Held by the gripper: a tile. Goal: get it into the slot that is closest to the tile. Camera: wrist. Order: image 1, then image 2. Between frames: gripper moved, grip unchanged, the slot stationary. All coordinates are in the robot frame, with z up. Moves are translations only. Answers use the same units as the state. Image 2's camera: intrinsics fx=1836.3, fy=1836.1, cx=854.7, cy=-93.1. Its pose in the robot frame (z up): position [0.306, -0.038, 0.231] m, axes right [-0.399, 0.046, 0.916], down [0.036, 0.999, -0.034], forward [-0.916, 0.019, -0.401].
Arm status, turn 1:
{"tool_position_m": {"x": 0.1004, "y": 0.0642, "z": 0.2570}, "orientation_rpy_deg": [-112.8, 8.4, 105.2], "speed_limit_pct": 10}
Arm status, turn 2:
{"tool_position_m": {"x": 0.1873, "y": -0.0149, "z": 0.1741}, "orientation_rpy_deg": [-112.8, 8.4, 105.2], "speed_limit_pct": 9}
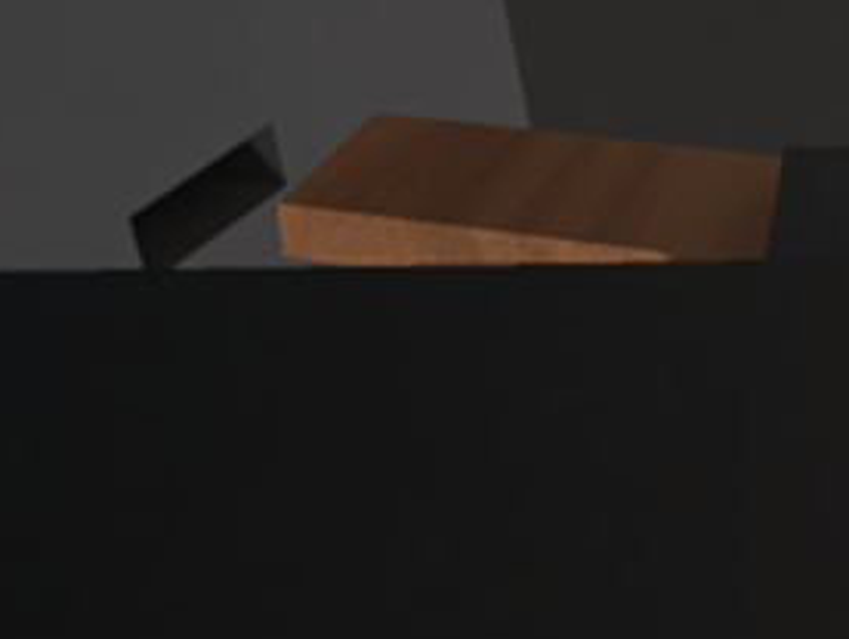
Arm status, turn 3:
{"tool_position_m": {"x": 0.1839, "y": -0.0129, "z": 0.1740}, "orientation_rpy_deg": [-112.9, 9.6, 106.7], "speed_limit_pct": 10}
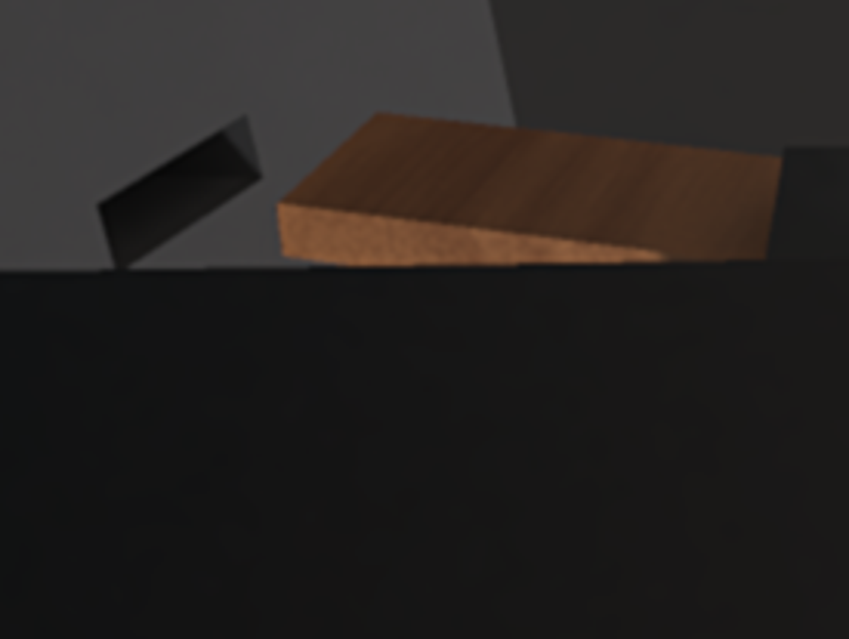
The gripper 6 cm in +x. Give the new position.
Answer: {"x": 0.2439, "y": -0.0129, "z": 0.1740}
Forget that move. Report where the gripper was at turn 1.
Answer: {"x": 0.1004, "y": 0.0642, "z": 0.2570}
